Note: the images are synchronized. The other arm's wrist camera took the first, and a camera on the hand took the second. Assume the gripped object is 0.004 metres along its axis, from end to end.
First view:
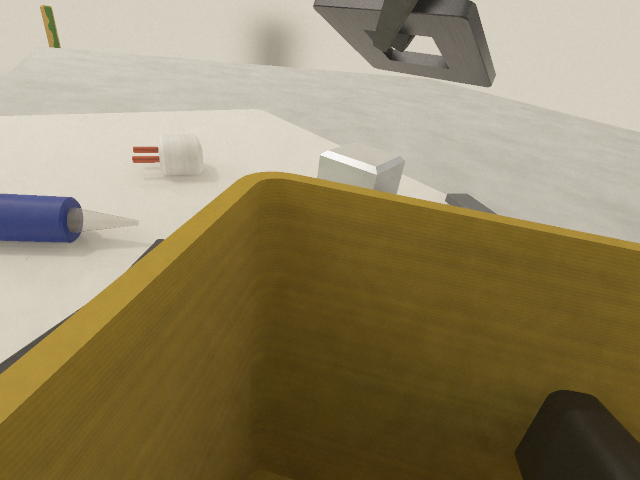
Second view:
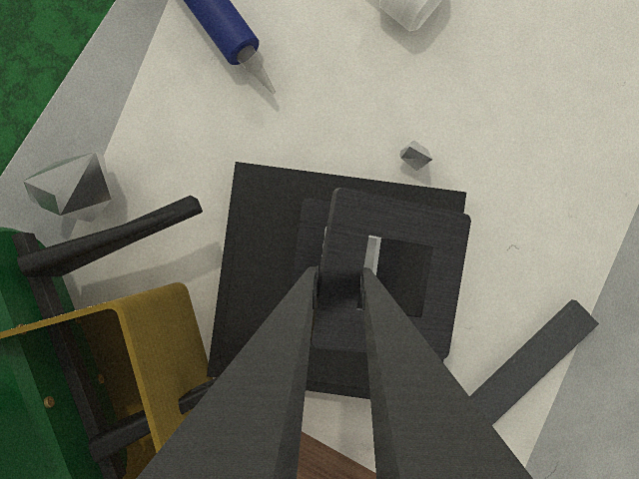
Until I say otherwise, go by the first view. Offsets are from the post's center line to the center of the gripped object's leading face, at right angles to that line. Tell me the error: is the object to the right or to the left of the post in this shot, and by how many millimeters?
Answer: To the right, 8.0 millimeters
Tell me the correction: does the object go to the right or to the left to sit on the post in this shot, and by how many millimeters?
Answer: To the left, 8.0 millimeters
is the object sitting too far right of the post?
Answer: yes
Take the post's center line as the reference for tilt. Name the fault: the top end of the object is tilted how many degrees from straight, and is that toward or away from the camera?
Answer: 19 degrees away from the camera
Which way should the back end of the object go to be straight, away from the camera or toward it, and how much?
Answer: Toward the camera, 19 degrees.
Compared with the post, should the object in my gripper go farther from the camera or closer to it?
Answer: It should go closer to the camera.
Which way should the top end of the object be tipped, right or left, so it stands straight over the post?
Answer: It should be tipped left.
